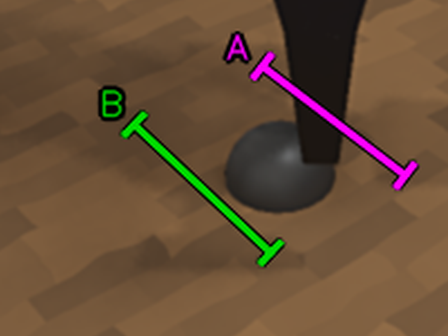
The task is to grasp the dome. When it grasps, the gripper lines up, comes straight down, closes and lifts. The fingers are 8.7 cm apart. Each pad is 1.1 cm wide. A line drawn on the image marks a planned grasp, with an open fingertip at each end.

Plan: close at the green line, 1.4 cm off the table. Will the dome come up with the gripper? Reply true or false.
false
